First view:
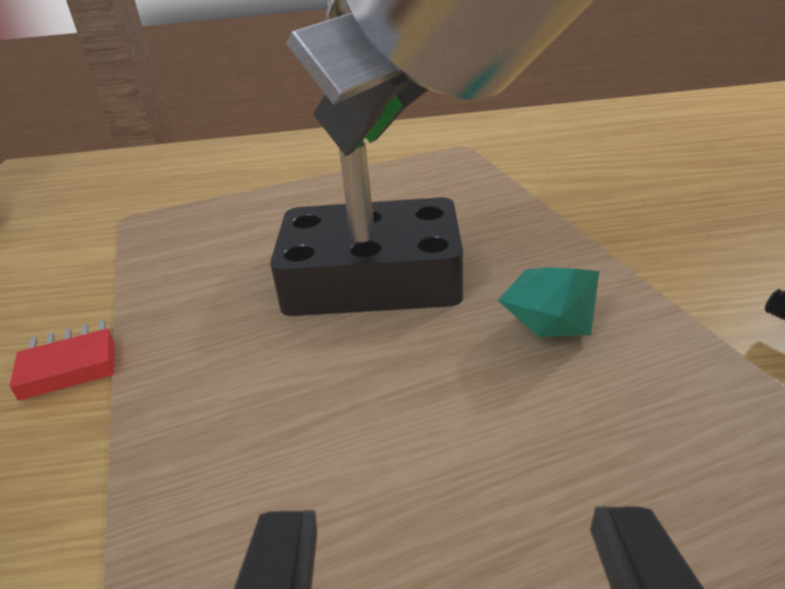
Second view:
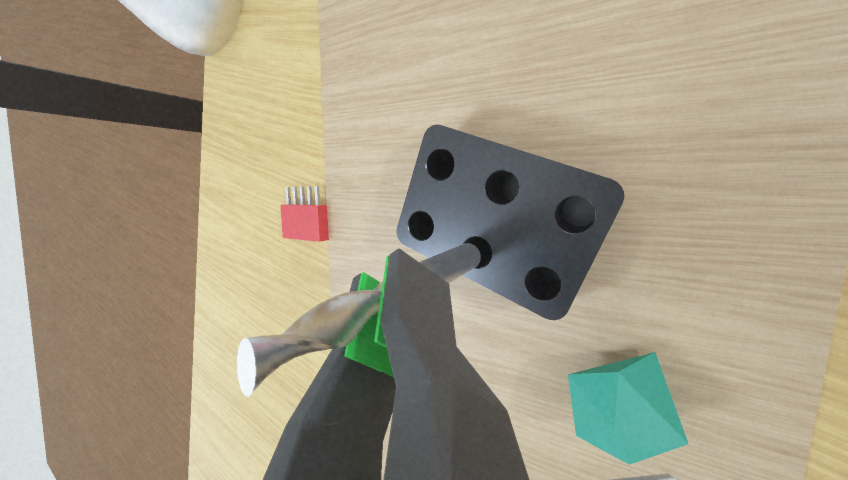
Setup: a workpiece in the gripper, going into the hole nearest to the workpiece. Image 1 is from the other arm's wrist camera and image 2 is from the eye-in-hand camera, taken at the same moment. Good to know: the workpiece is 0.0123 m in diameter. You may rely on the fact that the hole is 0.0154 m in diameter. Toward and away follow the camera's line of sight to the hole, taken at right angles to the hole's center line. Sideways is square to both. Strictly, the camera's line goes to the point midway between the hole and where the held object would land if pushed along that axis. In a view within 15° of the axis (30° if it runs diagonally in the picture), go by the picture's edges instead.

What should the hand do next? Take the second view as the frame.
It's lined up and straight, so slide it straight in.
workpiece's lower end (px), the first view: (362,237)
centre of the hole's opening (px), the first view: (365,248)
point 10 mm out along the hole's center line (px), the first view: (363,231)
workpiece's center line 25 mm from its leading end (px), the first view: (357,191)
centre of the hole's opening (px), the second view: (476,252)
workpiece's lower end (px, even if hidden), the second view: (469,255)
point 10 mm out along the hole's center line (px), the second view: (468,256)
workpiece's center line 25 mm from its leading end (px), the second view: (445,267)
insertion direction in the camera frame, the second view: [0.49, -0.13, 0.86]
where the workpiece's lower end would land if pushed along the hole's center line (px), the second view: (474,253)
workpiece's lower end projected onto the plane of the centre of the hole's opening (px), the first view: (364,249)
